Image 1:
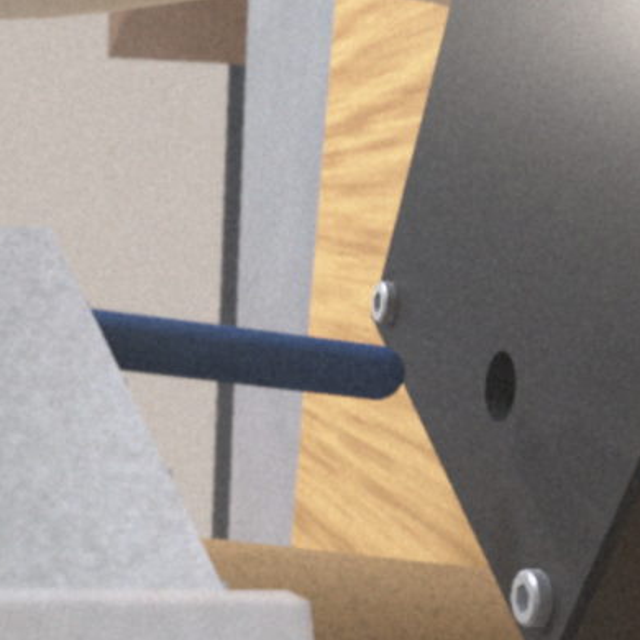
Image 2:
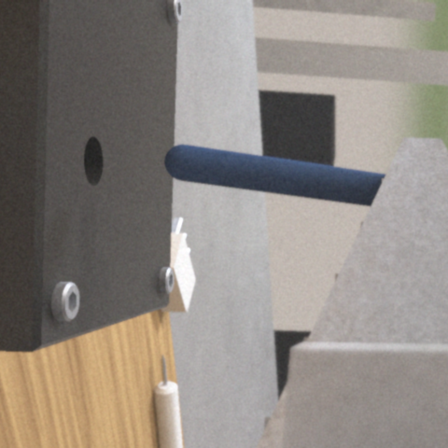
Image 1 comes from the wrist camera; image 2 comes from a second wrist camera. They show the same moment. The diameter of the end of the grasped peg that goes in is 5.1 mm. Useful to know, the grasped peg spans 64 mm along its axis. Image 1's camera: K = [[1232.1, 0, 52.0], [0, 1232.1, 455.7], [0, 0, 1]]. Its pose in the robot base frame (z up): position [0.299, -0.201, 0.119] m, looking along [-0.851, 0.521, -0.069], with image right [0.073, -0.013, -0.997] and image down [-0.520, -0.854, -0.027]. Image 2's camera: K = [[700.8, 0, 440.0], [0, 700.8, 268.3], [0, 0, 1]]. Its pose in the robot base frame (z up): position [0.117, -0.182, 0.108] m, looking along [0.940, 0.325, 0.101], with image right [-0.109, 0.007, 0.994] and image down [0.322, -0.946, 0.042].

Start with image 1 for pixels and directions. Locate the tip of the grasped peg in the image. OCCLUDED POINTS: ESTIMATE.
[401, 375]
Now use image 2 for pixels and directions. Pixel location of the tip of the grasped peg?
[165, 160]
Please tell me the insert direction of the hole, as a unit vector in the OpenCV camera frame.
[-0.99, -0.04, -0.10]
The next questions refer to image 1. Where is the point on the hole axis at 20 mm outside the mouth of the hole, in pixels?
[288, 379]
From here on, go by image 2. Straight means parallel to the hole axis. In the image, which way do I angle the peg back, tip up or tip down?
Tip down
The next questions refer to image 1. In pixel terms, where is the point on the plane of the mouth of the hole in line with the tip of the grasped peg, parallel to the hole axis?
[498, 378]
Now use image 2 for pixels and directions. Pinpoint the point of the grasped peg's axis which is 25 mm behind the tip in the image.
[344, 185]
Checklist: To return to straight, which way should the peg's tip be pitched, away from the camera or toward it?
The tip should be pitched 8° away from the camera.
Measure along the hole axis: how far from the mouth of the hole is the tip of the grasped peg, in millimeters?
9.3 mm
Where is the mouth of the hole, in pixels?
[93, 161]
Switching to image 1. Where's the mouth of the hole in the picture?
[500, 386]
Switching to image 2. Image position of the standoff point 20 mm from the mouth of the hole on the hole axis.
[243, 169]
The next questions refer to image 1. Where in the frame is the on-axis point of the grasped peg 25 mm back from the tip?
[143, 344]
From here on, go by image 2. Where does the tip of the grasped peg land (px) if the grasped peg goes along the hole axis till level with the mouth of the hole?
[95, 156]
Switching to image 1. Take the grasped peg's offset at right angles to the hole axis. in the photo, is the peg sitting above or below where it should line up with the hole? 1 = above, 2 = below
1
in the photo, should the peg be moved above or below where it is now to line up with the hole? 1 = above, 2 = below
2
